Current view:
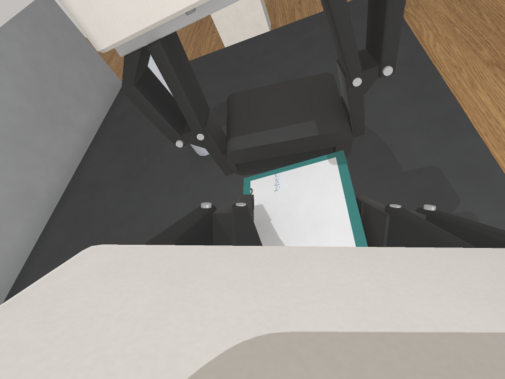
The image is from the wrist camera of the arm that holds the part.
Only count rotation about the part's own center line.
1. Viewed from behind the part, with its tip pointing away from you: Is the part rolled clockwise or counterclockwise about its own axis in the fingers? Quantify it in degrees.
counterclockwise, 26°

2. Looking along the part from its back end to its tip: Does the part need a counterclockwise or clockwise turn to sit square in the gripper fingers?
clockwise
